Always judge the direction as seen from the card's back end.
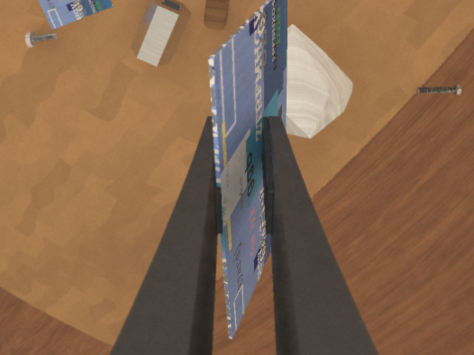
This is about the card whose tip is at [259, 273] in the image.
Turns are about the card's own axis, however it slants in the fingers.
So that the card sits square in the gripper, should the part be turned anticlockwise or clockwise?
anticlockwise
